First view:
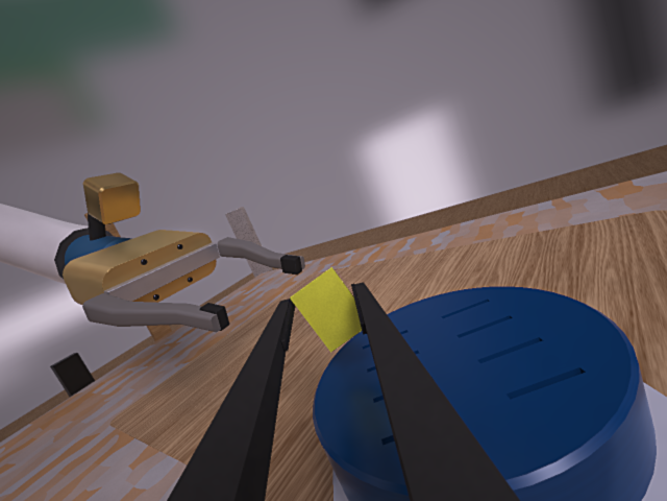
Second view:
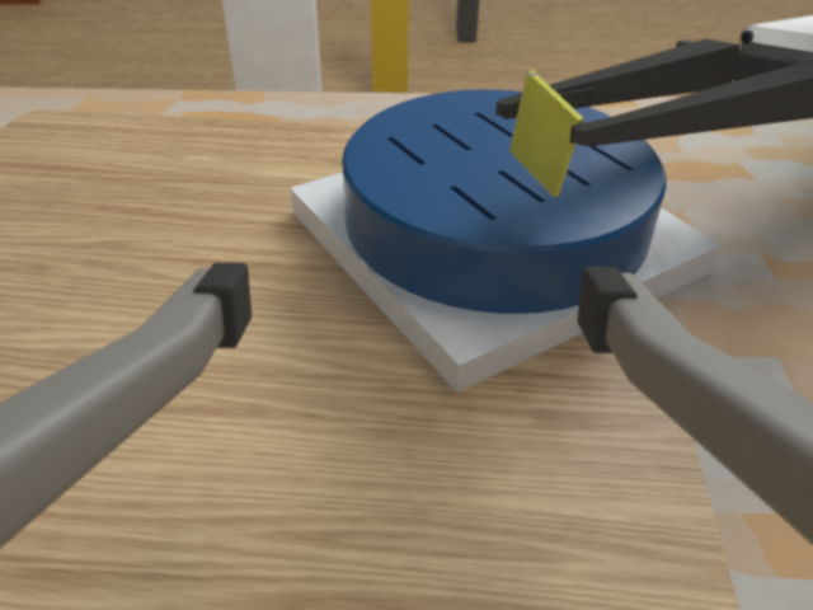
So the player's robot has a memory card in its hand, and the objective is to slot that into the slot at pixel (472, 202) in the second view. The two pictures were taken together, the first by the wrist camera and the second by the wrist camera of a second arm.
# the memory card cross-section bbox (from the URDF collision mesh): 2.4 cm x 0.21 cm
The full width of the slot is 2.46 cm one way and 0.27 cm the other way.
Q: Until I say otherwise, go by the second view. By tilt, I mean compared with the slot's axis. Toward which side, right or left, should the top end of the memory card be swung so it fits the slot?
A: left

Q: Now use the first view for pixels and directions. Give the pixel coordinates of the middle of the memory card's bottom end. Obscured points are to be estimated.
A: [351, 337]

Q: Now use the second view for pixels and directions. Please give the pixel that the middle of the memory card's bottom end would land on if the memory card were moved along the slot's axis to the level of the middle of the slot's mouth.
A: [528, 209]

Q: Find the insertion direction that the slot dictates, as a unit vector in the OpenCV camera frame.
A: [-0.01, 0.76, 0.65]

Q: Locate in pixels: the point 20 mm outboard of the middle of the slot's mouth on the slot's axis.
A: [476, 149]

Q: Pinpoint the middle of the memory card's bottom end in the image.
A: [533, 173]

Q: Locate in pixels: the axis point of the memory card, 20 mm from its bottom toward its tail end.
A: [546, 126]

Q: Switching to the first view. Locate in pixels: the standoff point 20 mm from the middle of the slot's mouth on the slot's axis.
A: [371, 305]

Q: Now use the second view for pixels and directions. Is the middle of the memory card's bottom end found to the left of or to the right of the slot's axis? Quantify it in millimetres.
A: 19.1 mm right

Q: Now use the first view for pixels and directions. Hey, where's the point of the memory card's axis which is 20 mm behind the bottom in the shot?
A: [326, 303]

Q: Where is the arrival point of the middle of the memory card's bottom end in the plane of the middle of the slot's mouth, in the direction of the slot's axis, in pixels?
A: [362, 362]

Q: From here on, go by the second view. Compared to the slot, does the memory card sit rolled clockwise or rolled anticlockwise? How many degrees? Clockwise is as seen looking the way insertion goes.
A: 0°

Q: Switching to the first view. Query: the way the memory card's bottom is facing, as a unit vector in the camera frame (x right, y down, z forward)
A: [0.59, 0.80, 0.06]

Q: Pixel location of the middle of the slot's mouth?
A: [385, 339]

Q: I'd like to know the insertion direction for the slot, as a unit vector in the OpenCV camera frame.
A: [0.38, 0.91, 0.19]

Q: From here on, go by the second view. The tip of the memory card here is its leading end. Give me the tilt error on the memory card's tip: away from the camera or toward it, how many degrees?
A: Away from the camera, 15°

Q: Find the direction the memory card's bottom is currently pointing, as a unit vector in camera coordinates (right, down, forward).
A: [-0.04, 0.56, 0.83]
